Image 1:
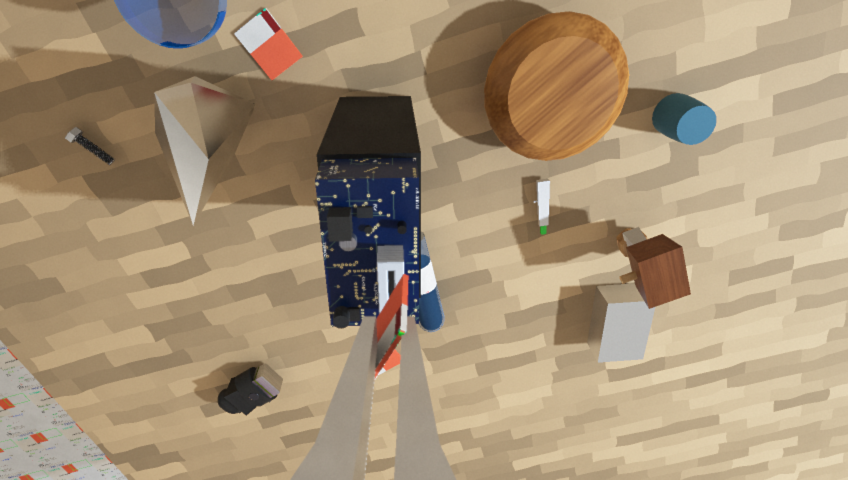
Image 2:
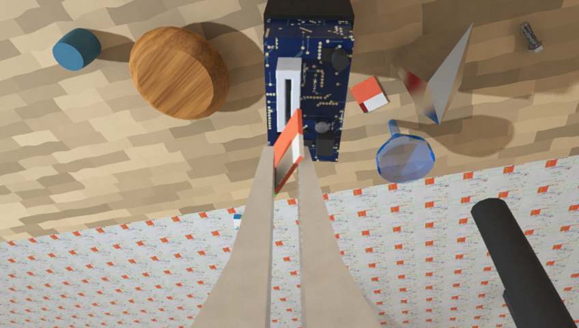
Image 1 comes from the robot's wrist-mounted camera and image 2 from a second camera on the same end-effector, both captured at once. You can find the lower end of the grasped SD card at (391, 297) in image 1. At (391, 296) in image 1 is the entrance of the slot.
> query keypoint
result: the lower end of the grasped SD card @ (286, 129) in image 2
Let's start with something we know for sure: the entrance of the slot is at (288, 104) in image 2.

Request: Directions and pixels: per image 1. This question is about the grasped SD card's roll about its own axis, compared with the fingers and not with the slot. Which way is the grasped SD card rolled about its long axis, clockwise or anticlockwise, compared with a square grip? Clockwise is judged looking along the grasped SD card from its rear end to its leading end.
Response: clockwise
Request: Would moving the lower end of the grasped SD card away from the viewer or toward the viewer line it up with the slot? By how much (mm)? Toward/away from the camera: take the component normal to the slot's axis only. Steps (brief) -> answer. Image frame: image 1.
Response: Image 1: leading end at (391, 297), slot at (391, 296)
Image 2: leading end at (286, 129), slot at (288, 104)
Let g be the gap along the axis, d the offset away from image 1's camera, and s the offset to the right in image 1
s ≈ 0.2 mm
In image 1 it looks 0.4 mm out along the axis: 0.58 g + 0.82 d = 0.4
In image 2 it looks 11.1 mm out along the axis: 0.52 g - 0.85 d + 0.04 s = 11.1
Solving: g = 10.3 mm, d = -6.8 mm
=> 6.8 mm away
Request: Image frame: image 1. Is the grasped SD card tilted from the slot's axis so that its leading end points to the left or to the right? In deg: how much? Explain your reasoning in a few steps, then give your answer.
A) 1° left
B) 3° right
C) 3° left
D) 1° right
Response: Leading end at (391, 297)
30 mm back along its center line: (387, 351)
If it were straight, that would be at (392, 350)
The difference has a component of 4.8 px to the left
At about 3.03 px/mm, that's 4.8 / 3.03 = 1.6 mm
Its rear end leans asin(1.6 / 30) = 3° that way, so its leading end points to the right
=> B
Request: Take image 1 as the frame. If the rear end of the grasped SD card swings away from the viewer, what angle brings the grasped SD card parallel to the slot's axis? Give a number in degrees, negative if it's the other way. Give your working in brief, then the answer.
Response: If it were straight, the grasped SD card would be seen about 35° from end-on
It's seen about 36° from end-on
Its rear end leans 36 - 35 = 1° away from the viewer, so its leading end points toward the viewer
=> -1
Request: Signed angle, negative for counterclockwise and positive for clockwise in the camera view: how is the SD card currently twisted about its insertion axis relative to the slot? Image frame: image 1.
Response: 27°
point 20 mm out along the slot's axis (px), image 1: (391, 327)
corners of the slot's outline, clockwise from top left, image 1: (387, 271), (393, 271), (395, 320), (389, 320)
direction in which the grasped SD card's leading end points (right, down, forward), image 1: [0.00, -0.49, 0.87]
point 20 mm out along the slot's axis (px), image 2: (286, 129)
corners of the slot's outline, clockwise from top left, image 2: (285, 79), (291, 79), (290, 126), (285, 125)
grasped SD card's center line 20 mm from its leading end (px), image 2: (286, 157)
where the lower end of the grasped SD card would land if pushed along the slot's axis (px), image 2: (287, 116)
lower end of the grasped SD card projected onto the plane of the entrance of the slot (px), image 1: (391, 282)
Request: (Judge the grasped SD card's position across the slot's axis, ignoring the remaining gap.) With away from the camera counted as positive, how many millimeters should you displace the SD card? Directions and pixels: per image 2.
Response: -6.7 mm
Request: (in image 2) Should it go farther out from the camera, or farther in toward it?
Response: Farther in toward the camera, 6.7 mm.
